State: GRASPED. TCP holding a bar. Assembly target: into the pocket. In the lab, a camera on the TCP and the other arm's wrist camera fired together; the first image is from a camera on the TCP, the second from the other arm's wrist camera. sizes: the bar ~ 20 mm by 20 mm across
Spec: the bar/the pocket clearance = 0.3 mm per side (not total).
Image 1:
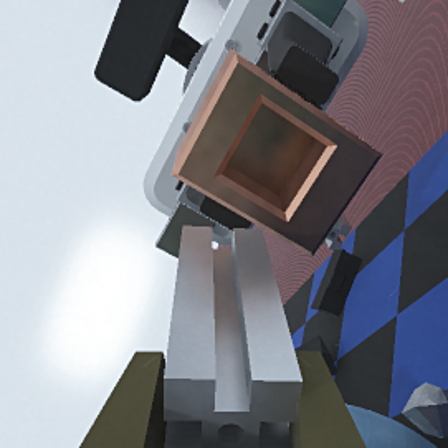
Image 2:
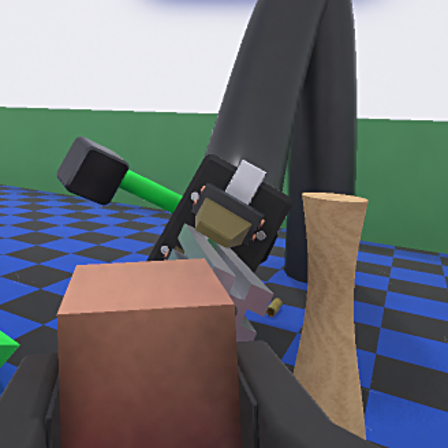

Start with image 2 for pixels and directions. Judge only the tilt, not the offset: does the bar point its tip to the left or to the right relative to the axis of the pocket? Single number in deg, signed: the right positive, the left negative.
0.0
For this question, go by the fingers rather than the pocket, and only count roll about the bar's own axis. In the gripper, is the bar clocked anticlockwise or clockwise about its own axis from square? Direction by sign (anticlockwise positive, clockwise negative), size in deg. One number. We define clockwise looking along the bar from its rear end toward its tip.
-4.0
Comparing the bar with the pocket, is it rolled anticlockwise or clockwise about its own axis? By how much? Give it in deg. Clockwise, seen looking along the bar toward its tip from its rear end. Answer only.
anticlockwise, 27.5 deg
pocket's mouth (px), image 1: [274, 161]
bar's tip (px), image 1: [221, 265]
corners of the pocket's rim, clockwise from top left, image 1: [262, 103], [328, 147], [285, 214], [221, 175]
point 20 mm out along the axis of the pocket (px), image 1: [283, 179]
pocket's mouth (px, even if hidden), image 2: [142, 344]
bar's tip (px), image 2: [230, 310]
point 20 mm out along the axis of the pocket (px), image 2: [140, 314]
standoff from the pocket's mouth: 15.9 mm
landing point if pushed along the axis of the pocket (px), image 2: [244, 333]
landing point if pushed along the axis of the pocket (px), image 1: [219, 244]
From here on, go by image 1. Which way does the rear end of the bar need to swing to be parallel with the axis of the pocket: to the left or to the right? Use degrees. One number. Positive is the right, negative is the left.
0.0
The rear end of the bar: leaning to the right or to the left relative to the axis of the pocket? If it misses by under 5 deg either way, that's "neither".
neither
